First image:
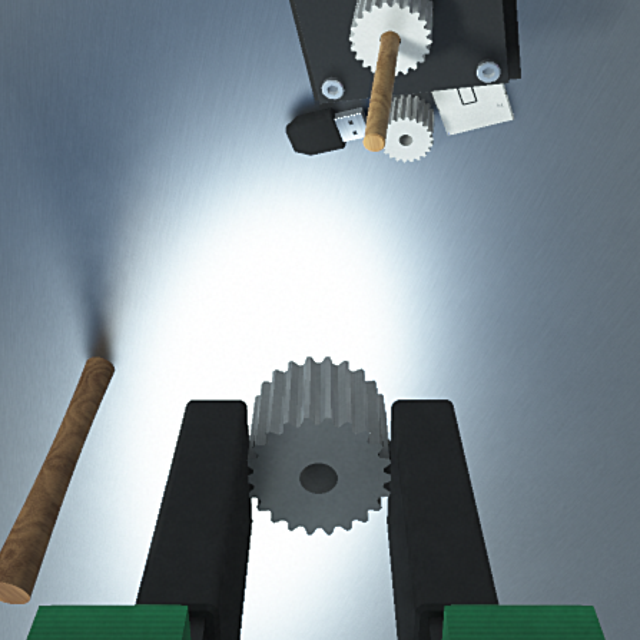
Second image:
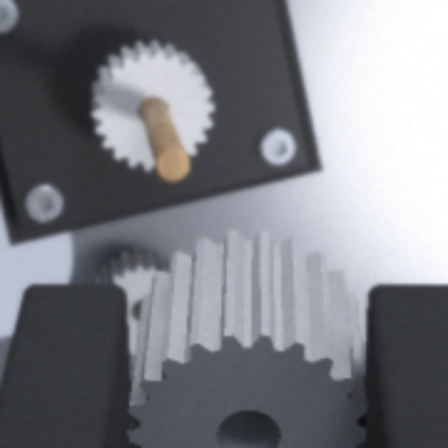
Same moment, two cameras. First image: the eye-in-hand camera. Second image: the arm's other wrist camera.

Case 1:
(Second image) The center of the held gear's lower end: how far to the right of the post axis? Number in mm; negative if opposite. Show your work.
Leading end at (249, 323), post at (172, 164)
Gap along the axis ≈ 75.0 mm
Pushed straight on, it lands at (186, 164)
Its miss has a component of 14.0 px to the right
Scale that way ≈ 6.69 px/mm
Offset = 14.0 / 6.69 = 2.1 mm
Answer: 2.1
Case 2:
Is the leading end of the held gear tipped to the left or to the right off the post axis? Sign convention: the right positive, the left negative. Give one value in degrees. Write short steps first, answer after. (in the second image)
Leading end at (249, 323)
10 mm back along its center line: (249, 388)
If it were straight, that would be at (263, 357)
The difference has a component of 13.6 px to the left
At about 10.82 px/mm, that's 13.6 / 10.82 = 1.3 mm
Its rear end leans asin(1.3 / 10) = 7° that way, so its leading end points to the right
Answer: 7
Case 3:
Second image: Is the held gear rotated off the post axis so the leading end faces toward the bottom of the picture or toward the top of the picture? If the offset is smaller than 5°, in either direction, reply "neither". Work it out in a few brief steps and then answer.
Leading end at (249, 323)
10 mm back along its center line: (249, 388)
If it were straight, that would be at (263, 357)
The difference has a component of 32.8 px toward the bottom of the picture
At about 10.54 px/mm, that's 32.8 / 10.54 = 3.1 mm
Its rear end leans asin(3.1 / 10) = 18° that way, so its leading end points toward the top of the picture
Answer: Up
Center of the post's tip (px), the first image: (374, 143)
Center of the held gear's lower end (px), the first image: (319, 412)
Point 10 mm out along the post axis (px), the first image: (370, 170)
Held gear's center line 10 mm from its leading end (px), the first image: (318, 450)
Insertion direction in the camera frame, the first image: [0.13, -0.67, 0.73]
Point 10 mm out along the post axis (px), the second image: (177, 179)
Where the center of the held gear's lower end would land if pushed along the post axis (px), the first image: (365, 142)
